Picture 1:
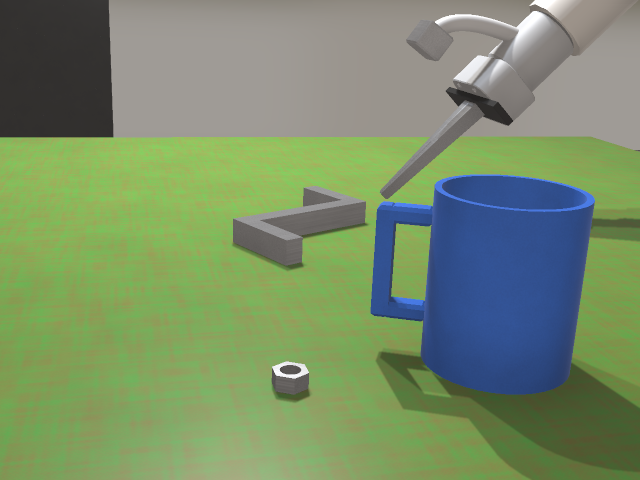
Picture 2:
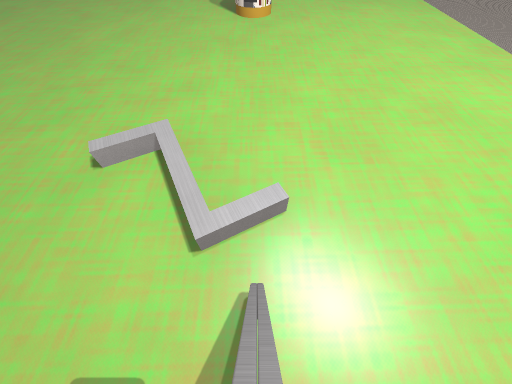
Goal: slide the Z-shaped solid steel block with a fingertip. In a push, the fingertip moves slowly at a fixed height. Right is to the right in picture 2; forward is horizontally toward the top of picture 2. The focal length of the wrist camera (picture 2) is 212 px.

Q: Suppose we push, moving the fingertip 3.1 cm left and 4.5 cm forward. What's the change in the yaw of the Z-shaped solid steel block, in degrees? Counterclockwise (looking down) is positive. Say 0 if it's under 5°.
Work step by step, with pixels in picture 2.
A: The push goes from [256, 288] to [209, 214].
In picture 2, it goes mostly up.
The center of mass is at [181, 174]. Projected to the push's height, it's at [180, 170].
The push's line passes through the center of mass.
Pushing up, through the center of mass, slides it with almost no turn.
Answer: 0
